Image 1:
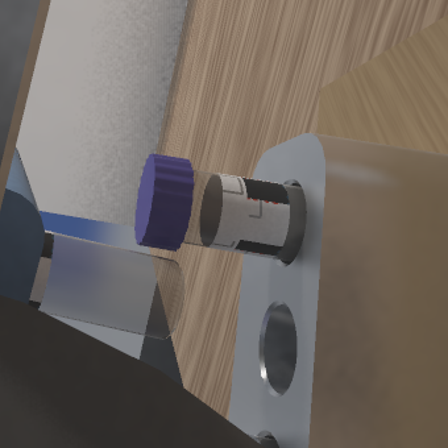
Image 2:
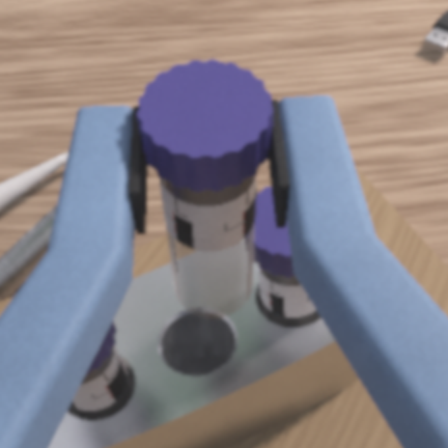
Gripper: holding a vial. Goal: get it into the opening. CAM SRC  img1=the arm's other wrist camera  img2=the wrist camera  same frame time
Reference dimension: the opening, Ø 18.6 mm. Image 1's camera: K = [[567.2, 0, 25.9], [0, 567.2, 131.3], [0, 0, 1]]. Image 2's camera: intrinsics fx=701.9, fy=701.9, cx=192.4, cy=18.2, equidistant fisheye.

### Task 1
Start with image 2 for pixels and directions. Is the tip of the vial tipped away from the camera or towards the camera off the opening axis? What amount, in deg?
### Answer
Away, 5°
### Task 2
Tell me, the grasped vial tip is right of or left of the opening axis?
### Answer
Right
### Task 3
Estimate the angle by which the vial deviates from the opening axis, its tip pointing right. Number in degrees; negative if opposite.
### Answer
-4
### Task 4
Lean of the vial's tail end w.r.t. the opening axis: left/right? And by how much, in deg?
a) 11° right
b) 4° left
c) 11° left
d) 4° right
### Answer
d
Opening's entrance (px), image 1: [276, 347]
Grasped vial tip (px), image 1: [171, 299]
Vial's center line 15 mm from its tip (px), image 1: [105, 284]
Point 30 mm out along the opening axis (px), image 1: [140, 322]
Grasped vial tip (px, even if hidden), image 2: [213, 286]
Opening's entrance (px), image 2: [197, 340]
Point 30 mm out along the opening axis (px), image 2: [179, 275]
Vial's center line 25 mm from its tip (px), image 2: [210, 224]
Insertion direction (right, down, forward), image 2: [0.13, 0.81, 0.56]
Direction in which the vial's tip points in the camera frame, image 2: [0.04, 0.77, 0.63]
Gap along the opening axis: 24.6 mm
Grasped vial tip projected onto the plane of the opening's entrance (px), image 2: [224, 338]
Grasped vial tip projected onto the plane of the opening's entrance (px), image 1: [284, 319]
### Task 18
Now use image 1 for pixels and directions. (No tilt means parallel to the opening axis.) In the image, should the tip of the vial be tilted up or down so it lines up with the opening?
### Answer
up
